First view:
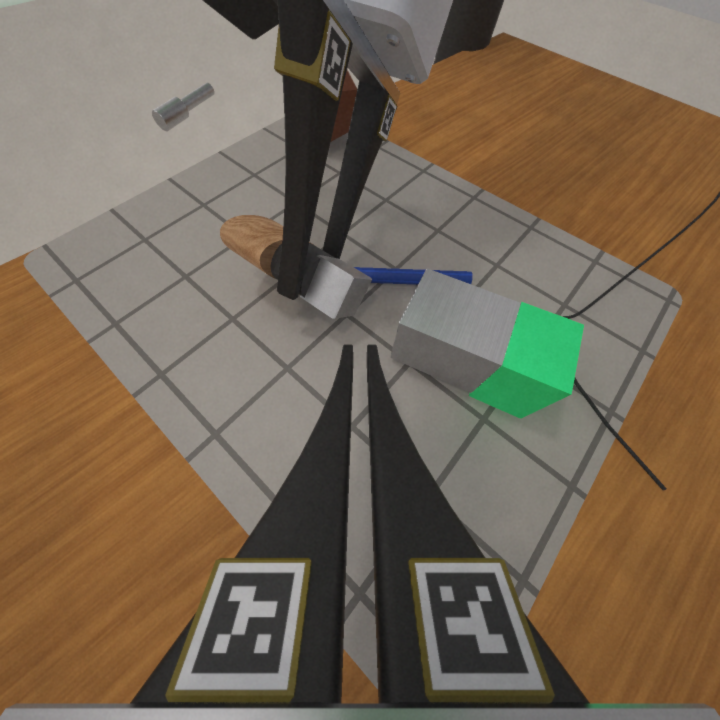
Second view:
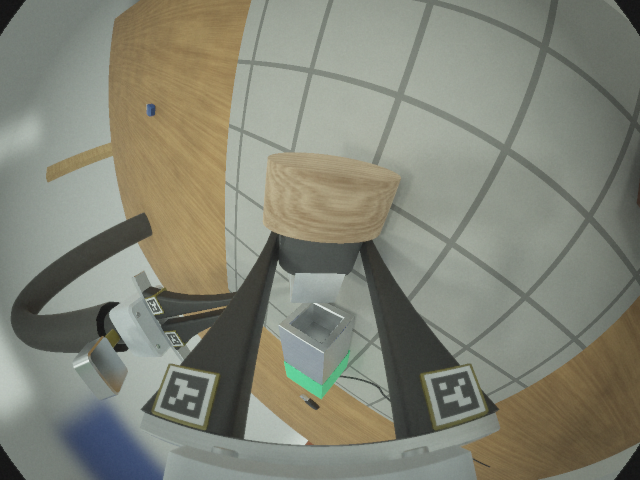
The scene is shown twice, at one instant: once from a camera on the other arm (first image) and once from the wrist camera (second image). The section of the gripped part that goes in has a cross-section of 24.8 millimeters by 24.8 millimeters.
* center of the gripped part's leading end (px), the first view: (354, 298)
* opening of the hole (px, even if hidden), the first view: (407, 315)
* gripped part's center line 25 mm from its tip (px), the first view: (320, 276)
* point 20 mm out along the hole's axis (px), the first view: (374, 302)
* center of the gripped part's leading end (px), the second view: (310, 286)
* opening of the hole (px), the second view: (317, 321)
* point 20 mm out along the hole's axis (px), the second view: (317, 300)
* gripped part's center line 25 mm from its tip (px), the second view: (317, 255)
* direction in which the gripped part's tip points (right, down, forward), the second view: [-0.18, 0.78, 0.59]
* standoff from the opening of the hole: 30.4 mm
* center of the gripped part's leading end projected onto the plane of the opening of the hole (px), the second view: (310, 319)
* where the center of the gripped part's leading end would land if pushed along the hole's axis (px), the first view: (404, 319)
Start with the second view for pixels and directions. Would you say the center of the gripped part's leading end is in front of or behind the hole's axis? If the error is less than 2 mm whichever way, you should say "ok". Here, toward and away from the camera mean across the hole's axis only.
ok
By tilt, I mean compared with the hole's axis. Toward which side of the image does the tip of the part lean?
Left
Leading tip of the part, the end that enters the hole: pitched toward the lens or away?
Away
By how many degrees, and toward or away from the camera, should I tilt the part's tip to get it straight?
7 degrees, toward the camera.
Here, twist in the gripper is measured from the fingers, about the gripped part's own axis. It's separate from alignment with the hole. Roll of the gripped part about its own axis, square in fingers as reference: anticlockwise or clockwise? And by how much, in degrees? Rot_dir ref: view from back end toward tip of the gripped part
9° anticlockwise
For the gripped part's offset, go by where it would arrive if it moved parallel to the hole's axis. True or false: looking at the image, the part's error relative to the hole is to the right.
False
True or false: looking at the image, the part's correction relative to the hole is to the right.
True
